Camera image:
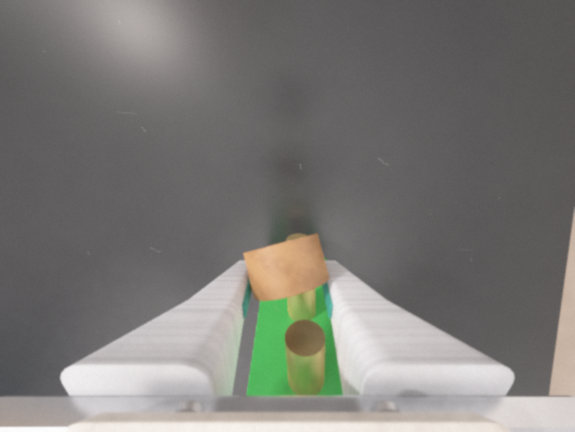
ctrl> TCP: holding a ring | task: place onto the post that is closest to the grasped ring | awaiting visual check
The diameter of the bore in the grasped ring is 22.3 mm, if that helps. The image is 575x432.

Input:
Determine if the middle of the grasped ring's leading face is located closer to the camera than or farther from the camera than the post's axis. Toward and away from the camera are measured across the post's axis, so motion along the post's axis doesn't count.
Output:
farther
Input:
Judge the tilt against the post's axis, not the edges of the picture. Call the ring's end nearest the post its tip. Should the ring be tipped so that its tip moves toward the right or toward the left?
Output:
Its tip should move toward the left.
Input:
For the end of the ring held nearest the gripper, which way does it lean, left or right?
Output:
left
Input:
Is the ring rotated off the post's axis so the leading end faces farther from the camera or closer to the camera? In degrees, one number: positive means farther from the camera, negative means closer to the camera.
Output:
-31
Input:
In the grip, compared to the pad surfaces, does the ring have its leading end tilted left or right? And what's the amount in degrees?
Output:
right, 15 degrees
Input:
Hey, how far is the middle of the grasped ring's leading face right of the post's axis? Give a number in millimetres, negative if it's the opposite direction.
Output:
-4.1
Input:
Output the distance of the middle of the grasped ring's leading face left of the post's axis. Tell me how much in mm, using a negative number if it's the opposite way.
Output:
4.1
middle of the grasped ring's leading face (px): (291, 286)
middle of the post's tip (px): (304, 336)
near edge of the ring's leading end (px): (285, 298)
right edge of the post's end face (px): (325, 336)
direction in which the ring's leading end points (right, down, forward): [0.25, 0.96, -0.10]
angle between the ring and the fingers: 118 degrees
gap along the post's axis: 18.4 mm
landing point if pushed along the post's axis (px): (293, 320)
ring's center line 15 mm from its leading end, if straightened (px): (290, 254)
